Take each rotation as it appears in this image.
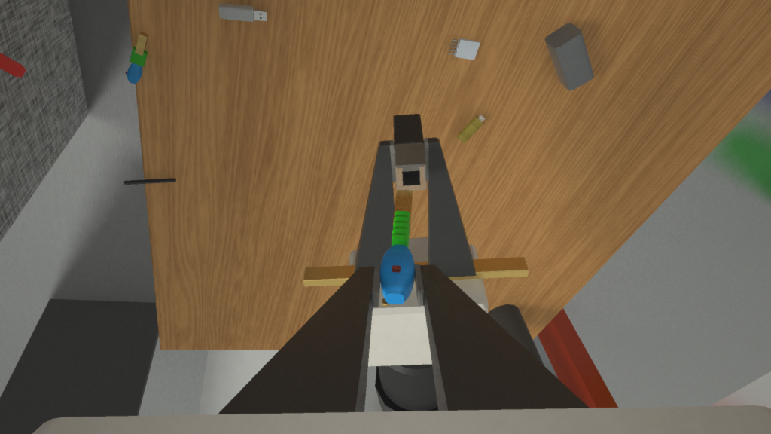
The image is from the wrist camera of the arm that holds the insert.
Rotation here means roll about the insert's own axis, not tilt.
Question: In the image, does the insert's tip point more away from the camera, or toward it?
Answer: away
